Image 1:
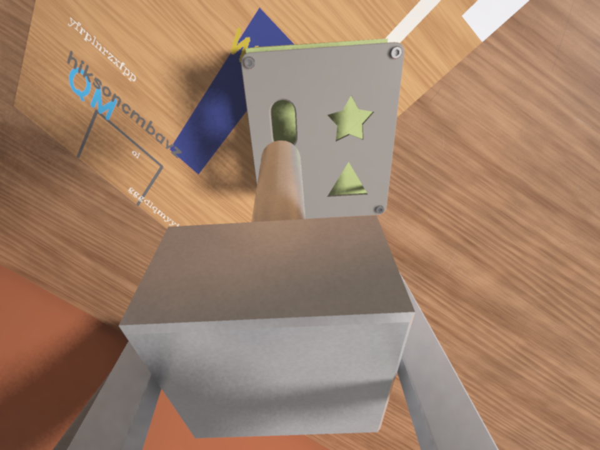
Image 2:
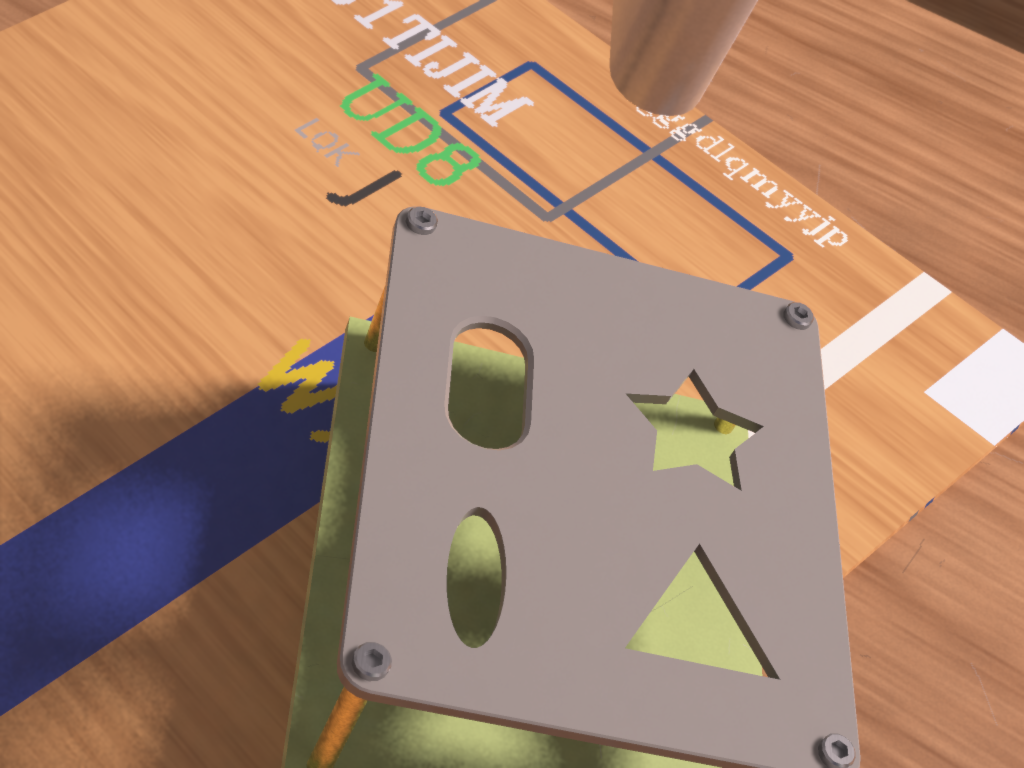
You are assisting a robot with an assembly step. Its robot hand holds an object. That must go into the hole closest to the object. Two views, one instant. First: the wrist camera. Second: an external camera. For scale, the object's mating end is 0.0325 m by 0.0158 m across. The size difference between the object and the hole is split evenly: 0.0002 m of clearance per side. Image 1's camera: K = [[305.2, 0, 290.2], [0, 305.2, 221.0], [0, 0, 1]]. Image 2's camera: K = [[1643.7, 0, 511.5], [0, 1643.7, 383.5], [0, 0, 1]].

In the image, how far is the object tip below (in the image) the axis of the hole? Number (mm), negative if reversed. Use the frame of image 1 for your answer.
-1
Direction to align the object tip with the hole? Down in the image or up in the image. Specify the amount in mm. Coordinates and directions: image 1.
down, 1 mm
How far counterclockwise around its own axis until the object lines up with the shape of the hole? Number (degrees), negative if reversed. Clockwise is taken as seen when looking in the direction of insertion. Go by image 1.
0
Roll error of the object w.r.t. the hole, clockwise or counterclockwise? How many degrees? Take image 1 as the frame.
0°
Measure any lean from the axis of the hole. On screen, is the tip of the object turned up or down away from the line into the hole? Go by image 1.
up
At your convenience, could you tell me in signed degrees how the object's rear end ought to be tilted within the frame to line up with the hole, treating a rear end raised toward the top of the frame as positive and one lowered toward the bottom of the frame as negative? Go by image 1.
+6°
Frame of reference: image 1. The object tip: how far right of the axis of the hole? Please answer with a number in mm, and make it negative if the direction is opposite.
1
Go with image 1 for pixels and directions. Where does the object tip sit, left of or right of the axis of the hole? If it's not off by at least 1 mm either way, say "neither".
neither
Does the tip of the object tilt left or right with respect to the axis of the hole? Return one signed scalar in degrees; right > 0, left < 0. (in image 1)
0
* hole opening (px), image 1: [283, 125]
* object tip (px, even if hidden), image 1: [282, 176]
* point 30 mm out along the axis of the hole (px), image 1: [283, 138]
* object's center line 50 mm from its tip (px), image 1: [280, 259]
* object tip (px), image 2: [655, 43]
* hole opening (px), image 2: [490, 380]
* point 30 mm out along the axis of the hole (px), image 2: [535, 287]
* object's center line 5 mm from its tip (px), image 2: [666, 22]
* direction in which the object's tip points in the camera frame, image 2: [-0.29, 0.51, 0.81]
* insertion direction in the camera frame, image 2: [-0.30, 0.60, 0.75]
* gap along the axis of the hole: 91 mm
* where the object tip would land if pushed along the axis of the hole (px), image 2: [493, 377]
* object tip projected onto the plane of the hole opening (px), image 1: [284, 123]
